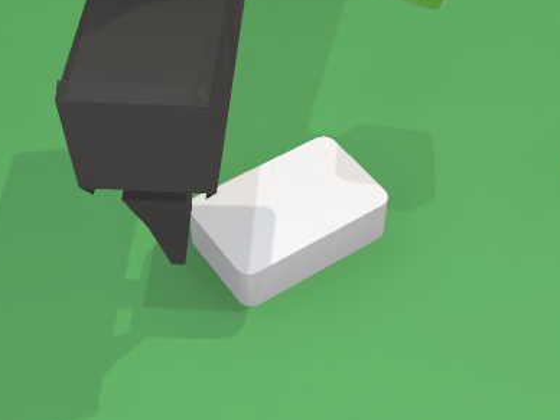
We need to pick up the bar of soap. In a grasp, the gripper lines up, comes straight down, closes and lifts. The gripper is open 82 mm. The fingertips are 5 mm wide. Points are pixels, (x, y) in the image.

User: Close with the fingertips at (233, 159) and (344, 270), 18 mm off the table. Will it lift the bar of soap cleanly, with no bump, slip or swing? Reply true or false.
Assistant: true
